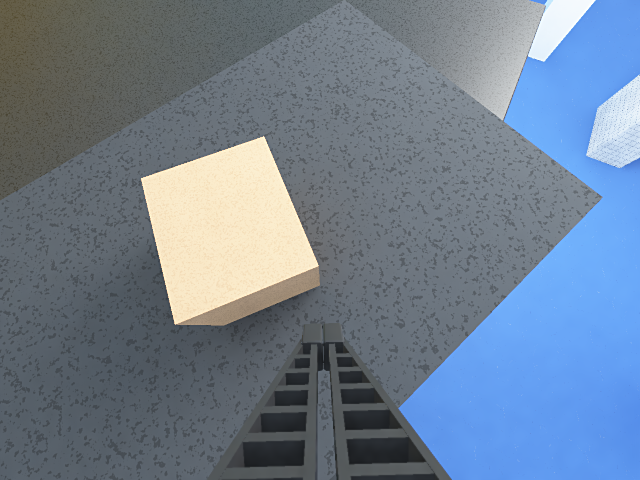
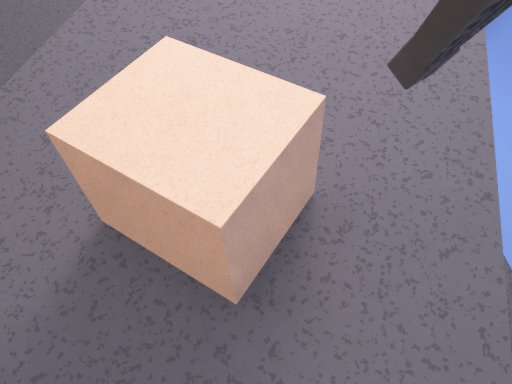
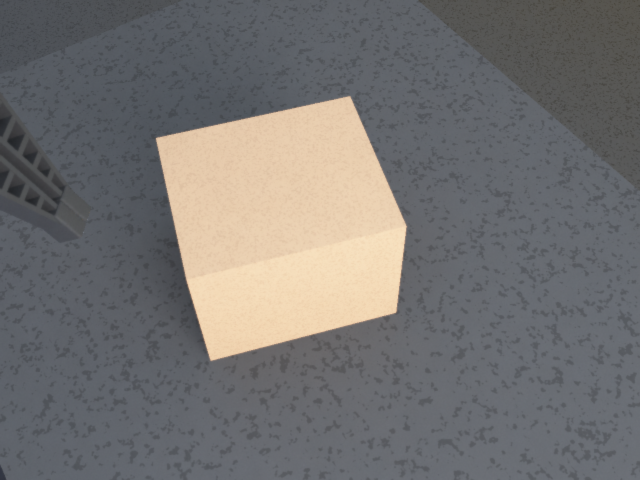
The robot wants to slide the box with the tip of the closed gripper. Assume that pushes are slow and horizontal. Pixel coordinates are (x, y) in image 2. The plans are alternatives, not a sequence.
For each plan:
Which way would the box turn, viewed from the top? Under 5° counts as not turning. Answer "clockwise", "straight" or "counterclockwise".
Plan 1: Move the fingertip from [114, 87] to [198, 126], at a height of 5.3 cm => clockwise
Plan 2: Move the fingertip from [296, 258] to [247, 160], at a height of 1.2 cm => counterclockwise
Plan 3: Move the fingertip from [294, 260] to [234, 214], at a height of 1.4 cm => straight
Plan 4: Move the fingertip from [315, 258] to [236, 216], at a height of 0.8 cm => straight
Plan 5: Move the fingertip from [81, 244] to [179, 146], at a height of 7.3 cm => straight
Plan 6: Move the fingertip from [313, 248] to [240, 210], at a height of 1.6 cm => straight
